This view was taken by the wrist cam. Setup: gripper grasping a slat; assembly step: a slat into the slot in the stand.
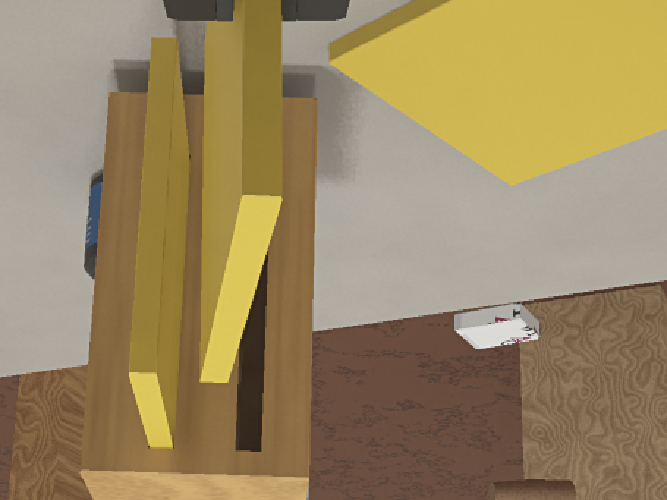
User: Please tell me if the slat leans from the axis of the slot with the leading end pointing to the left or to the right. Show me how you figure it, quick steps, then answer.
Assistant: Leading end at (215,205)
50 mm back along its center line: (243,54)
If it were straight, that would be at (204,42)
The difference has a component of 38.4 px to the right
At about 6.89 px/mm, that's 38.4 / 6.89 = 5.6 mm
Its back end leans asin(5.6 / 50) = 6° that way, so its leading end points to the left
Answer: left

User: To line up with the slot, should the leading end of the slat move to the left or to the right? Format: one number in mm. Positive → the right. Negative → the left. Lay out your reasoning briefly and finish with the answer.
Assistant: Leading end at (215,205), slot at (254,298)
Gap along the axis ≈ 42.5 mm
Pushed straight in, it lands at (222,298)
Its miss has a component of 32.0 px to the left
Scale that way ≈ 4.64 px/mm
Offset = 32.0 / 4.64 = 6.9 mm
Answer: +6.9

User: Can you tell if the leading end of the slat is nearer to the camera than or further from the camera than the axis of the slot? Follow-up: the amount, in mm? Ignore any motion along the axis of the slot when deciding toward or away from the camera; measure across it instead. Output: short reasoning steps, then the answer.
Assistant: Leading end at (215,205), slot at (254,298)
Gap along the axis ≈ 42.5 mm
Pushed straight in, it lands at (222,298)
Its miss has a component of 1.2 px further from the camera
Scale that way ≈ 4.28 px/mm
Offset = 1.2 / 4.28 = 0.3 mm
Answer: 0.3 mm further

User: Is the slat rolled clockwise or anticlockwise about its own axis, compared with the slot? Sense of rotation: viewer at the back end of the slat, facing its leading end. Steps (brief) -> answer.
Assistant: Across its leading end, its midline runs from (202,204) to (229,205)
Matched to the slot, that would run from (202,204) to (229,206)
So it's rolled about 2° anticlockwise
Answer: anticlockwise

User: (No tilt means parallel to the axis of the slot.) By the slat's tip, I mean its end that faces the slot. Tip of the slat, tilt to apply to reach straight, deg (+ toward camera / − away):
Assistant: 2°

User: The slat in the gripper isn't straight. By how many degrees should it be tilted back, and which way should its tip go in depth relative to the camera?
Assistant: 2°, tip toward the camera
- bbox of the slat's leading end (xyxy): [199, 40, 230, 383]
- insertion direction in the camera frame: [0.00, 0.29, 0.96]
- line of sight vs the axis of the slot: 23°
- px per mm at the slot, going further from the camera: 4.3
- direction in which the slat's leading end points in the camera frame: [-0.11, 0.26, 0.96]
